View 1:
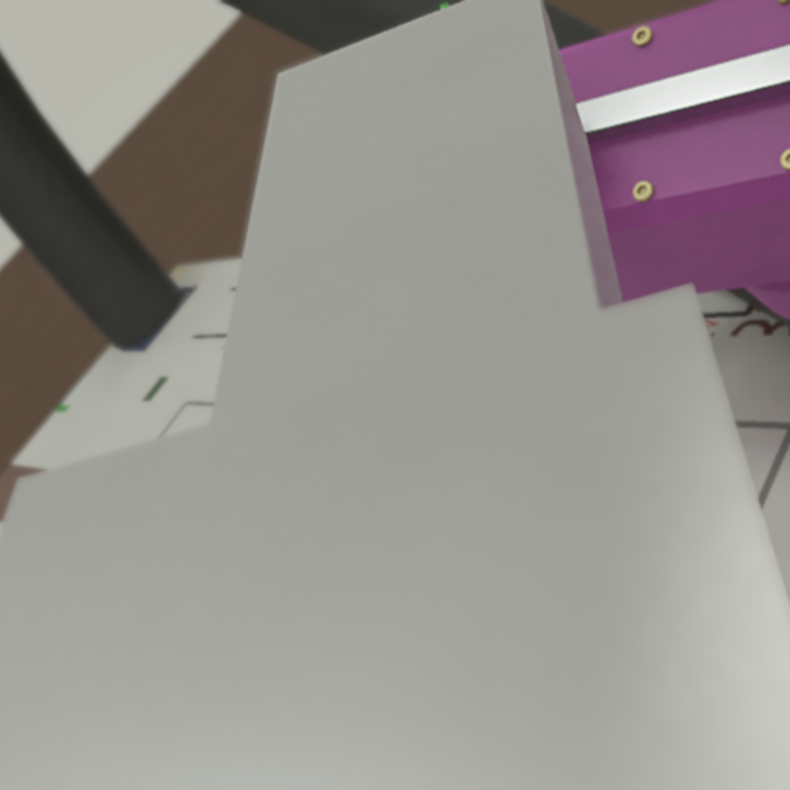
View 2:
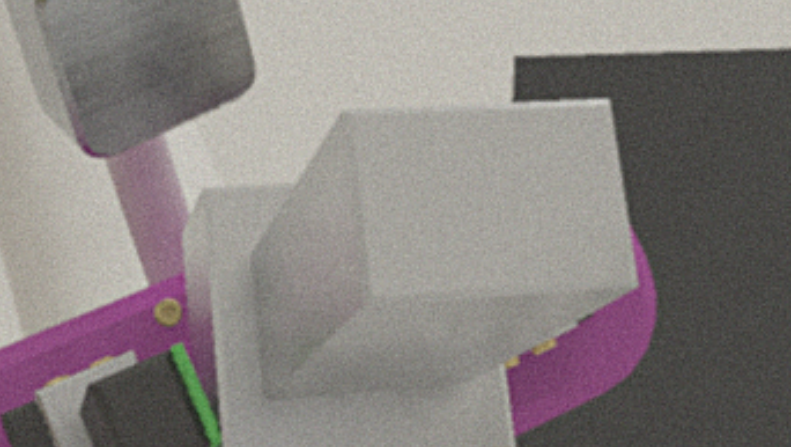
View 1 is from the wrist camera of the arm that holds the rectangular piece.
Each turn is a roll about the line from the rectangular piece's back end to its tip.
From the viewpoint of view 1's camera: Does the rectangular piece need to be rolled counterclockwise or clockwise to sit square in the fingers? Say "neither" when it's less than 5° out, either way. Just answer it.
Clockwise
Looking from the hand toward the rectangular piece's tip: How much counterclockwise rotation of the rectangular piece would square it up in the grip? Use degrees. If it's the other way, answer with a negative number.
-19
